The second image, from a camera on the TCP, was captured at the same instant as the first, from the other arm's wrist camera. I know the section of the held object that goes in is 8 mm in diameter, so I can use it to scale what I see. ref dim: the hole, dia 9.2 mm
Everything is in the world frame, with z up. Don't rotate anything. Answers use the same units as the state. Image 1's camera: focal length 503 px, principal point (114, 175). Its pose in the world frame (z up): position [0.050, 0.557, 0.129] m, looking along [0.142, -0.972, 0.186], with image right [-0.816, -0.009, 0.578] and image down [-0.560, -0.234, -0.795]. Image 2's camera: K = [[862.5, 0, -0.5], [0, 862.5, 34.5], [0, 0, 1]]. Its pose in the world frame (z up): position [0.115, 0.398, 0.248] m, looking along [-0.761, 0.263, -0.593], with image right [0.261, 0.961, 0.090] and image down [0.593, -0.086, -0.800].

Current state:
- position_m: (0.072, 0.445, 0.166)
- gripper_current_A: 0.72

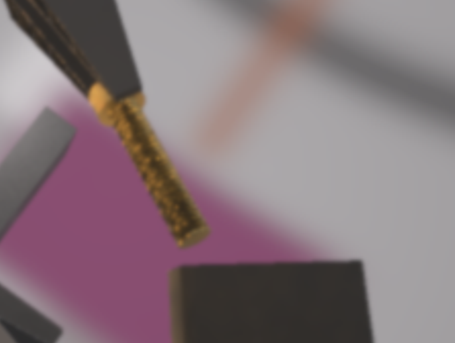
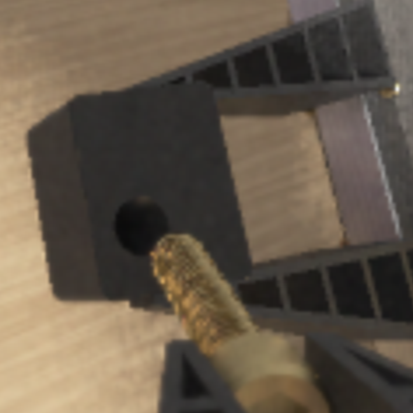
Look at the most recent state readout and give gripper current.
0.72 A
